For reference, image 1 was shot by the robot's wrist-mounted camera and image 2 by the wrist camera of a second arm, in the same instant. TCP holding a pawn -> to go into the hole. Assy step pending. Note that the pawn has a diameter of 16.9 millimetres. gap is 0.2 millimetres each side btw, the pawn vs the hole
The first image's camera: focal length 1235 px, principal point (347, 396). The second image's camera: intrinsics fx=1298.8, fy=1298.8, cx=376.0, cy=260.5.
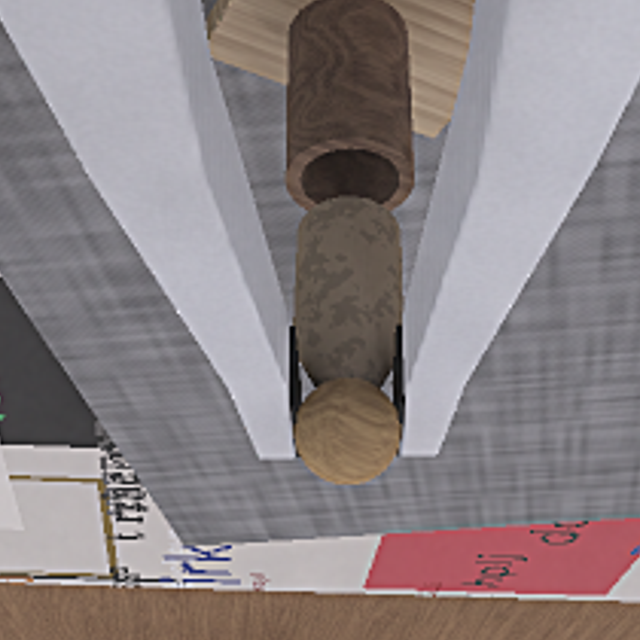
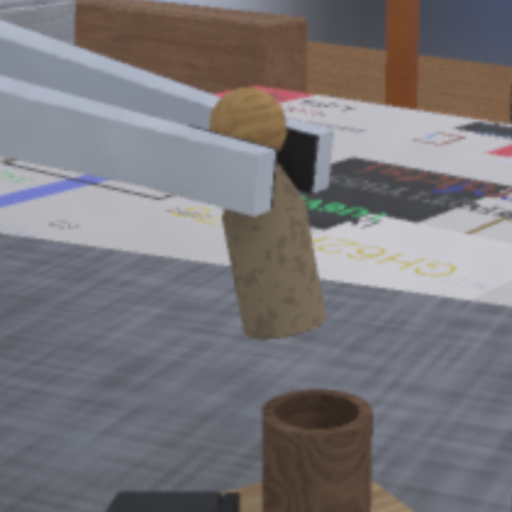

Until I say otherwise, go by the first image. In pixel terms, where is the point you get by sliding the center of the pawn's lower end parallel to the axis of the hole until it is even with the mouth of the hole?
(348, 153)
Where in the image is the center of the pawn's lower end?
(349, 234)
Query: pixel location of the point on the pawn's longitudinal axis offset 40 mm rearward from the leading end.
(347, 424)
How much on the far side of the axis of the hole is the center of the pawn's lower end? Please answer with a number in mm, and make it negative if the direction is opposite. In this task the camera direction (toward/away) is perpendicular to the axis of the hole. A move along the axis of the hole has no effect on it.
-7.4
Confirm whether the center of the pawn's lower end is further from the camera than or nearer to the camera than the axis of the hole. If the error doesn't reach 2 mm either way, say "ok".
nearer
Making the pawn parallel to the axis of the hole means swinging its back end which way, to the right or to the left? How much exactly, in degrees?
right, 1 deg
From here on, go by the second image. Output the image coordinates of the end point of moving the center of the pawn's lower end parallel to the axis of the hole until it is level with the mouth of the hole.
(285, 404)
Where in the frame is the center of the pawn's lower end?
(285, 326)
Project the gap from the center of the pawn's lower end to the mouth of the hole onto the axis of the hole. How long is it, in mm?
17.0 mm
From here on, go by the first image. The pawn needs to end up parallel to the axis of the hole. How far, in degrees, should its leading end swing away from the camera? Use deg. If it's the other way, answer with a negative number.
-11
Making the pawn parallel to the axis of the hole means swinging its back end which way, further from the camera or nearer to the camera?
further
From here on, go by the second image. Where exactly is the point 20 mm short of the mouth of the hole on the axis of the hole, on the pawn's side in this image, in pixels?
(317, 319)
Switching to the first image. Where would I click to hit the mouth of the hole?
(350, 181)
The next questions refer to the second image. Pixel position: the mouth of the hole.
(317, 411)
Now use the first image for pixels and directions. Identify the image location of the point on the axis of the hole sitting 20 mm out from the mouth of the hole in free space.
(351, 275)
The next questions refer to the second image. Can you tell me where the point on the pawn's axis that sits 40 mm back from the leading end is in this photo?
(249, 132)
